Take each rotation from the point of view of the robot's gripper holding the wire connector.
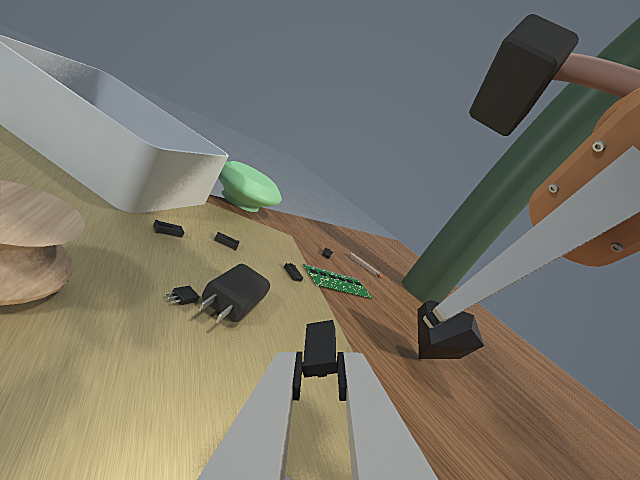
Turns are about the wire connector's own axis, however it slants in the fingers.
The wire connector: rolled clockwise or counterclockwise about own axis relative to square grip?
counterclockwise

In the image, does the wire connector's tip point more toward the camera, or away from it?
away
